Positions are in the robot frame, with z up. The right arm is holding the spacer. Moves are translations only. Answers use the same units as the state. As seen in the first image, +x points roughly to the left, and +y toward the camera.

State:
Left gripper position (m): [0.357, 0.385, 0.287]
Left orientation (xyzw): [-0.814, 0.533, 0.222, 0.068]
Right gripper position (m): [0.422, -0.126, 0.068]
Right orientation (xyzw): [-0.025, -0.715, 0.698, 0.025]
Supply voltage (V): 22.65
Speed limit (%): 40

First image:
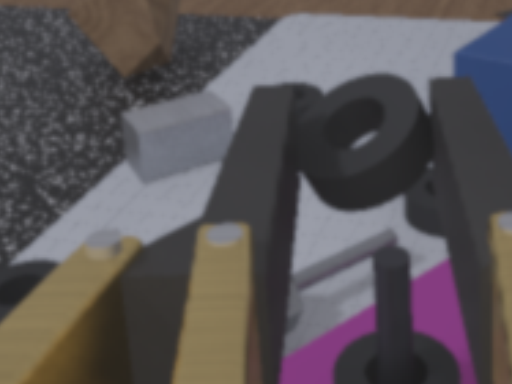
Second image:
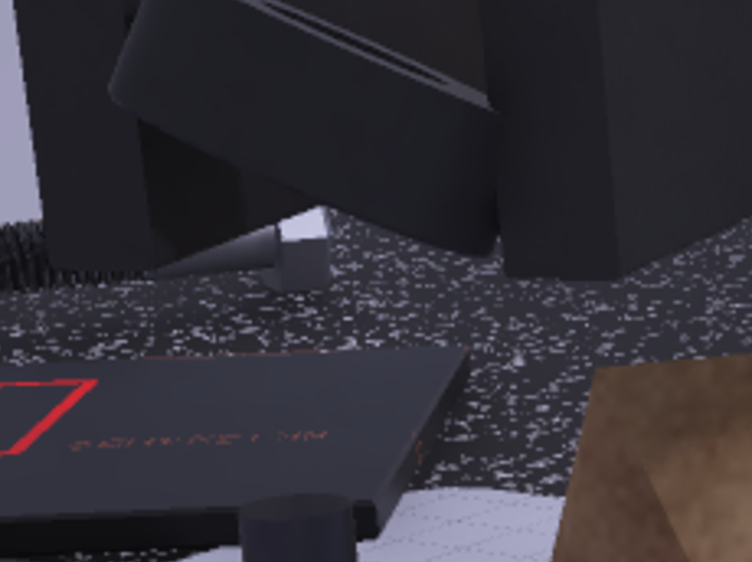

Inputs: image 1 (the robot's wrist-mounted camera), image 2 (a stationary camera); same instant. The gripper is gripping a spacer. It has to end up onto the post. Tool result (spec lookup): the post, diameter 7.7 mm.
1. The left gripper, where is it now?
[0.357, 0.385, 0.287]
